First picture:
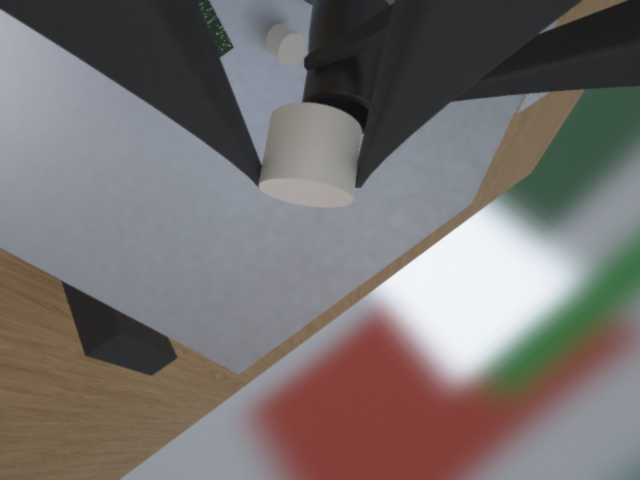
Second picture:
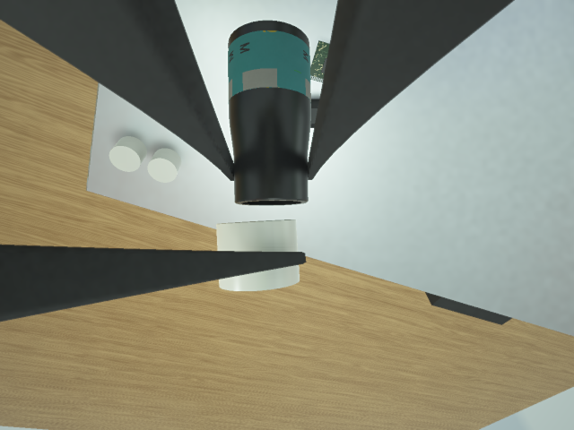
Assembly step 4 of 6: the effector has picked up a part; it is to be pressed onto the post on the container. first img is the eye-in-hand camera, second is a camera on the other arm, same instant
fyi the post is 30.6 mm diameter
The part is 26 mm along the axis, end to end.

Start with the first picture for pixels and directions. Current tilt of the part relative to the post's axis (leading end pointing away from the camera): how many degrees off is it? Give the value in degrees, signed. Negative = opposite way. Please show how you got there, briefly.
Leading end at [316, 127]
20 mm back along its center line: [308, 178]
If it were straight, that would be at [308, 177]
The difference has a component of 0.8 px away from the camera
At about 0.97 px/mm, that's 0.8 / 0.97 = 0.8 mm
Its back end leans asin(0.8 / 20) = 2° that way, so its leading end points towards the camera
Answer: -2

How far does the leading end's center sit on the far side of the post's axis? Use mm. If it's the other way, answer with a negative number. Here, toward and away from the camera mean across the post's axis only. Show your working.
The first picture: leading end at [316, 127], post at [339, 116]
The second picture: leading end at [256, 221], post at [271, 203]
Let g be the gap along the axis, d the offset away from the first picture's camera, and s the offset to the right in the first picture
s ≈ -8.3 mm
In the first picture it looks 4.8 mm out along the axis: 0.86 g + 0.51 d + 0.02 s = 4.8
In the second picture it looks -6.6 mm across the axis (right is positive): 0.87 d + 0.49 s = -6.6
Solving: g = 7.5 mm, d = -2.9 mm
Answer: -2.9

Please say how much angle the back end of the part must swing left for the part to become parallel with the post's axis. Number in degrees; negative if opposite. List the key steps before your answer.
Leading end at [316, 127]
20 mm back along its center line: [308, 178]
If it were straight, that would be at [308, 177]
The difference has a component of 0.4 px right
At about 2.77 px/mm, that's 0.4 / 2.77 = 0.1 mm
Its back end leans asin(0.1 / 20) = 0° that way
Answer: 0

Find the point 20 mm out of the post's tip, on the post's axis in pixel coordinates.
[332, 165]

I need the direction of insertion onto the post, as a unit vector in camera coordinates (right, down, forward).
[0.14, -0.97, 0.20]

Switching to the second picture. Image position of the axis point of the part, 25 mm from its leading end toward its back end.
[259, 279]

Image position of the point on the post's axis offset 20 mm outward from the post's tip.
[272, 251]

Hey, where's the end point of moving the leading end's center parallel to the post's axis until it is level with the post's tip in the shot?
[256, 204]

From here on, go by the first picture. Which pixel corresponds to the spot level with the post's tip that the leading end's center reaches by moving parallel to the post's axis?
[318, 109]
